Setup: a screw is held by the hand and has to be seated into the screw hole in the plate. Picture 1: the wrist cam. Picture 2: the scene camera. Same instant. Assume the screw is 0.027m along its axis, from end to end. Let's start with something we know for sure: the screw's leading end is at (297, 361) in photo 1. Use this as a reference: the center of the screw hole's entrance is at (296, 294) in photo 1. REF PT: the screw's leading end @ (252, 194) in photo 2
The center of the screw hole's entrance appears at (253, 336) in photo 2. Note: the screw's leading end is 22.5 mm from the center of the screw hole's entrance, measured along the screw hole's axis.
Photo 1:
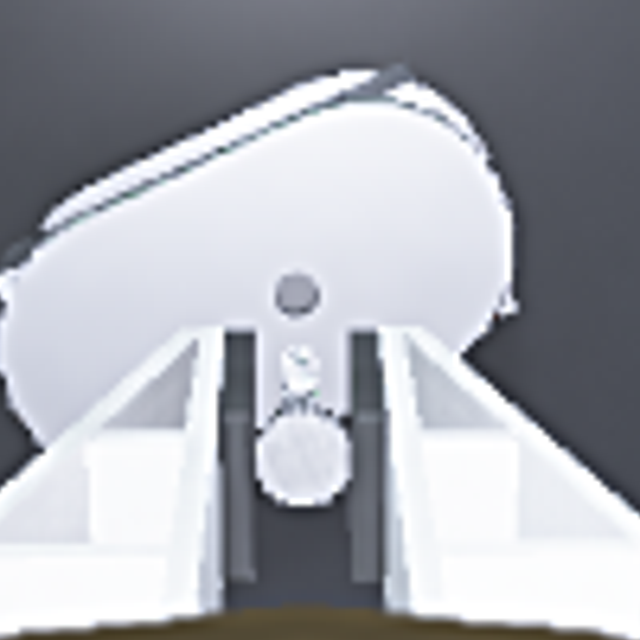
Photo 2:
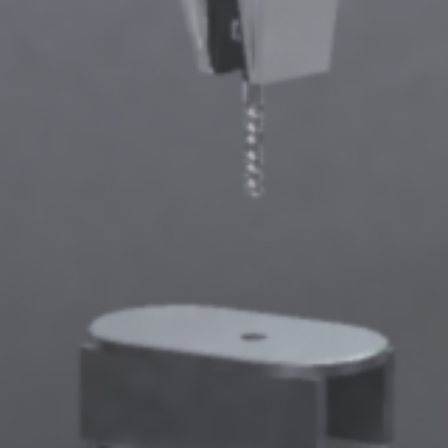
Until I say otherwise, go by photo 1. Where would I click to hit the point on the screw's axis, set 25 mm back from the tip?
(302, 451)
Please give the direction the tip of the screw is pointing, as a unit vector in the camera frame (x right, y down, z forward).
[-0.02, -0.30, 0.95]
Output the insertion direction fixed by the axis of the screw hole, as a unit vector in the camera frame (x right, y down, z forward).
[-0.01, -0.30, 0.95]
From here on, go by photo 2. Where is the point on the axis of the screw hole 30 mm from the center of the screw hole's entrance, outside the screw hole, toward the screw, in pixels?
(254, 147)
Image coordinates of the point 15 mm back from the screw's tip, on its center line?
(253, 99)
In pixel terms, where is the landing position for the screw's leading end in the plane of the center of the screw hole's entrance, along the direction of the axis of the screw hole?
(252, 337)
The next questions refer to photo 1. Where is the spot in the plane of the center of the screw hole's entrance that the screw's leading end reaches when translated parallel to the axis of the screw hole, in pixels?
(296, 297)
